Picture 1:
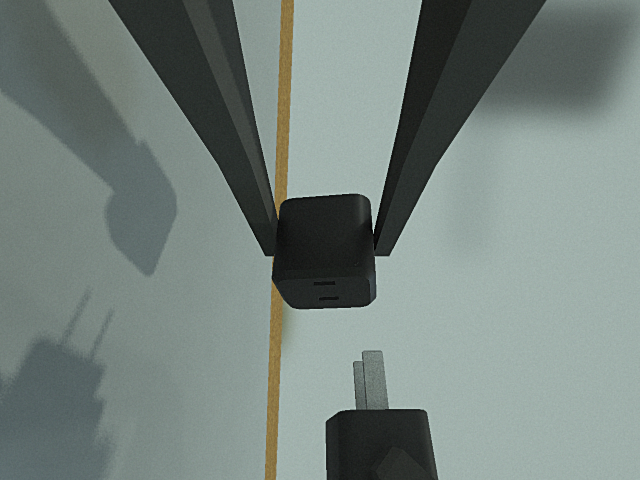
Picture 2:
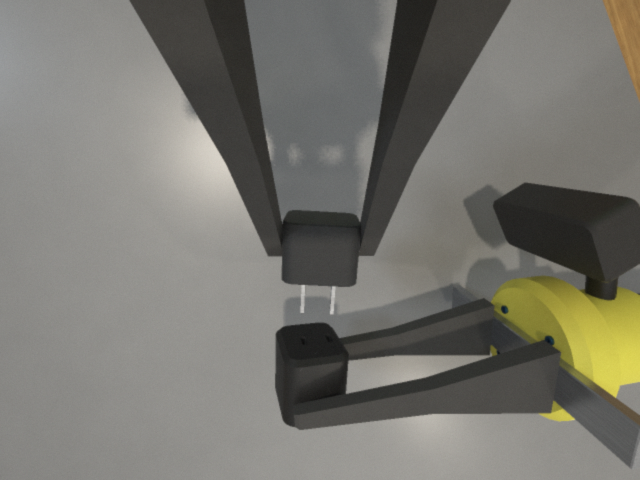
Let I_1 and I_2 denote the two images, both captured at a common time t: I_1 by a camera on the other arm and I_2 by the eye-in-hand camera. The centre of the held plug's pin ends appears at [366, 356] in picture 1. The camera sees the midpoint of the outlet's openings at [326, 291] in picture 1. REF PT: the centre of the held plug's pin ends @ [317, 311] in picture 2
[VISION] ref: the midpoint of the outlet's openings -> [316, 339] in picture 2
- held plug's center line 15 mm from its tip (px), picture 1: [371, 406]
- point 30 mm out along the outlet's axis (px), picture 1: [324, 380]
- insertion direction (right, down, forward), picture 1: [0.01, -0.84, 0.54]
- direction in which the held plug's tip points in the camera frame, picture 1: [-0.02, -0.84, 0.55]
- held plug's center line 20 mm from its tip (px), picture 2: [319, 268]
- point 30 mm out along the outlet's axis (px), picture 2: [319, 282]
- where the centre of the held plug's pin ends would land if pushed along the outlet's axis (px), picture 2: [315, 355]
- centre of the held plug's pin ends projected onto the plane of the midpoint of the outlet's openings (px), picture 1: [363, 294]
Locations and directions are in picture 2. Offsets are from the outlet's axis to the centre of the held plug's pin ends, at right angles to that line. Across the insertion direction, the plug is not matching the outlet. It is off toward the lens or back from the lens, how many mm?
Toward the lens, 13.8 mm.
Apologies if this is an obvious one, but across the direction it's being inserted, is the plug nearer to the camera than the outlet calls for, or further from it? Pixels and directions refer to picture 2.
nearer
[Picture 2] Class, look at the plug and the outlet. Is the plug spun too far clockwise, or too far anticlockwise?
clockwise
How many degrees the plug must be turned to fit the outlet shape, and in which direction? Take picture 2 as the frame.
16.2° counterclockwise
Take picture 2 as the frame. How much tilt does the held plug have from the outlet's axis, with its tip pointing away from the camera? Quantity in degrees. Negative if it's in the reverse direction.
2.1
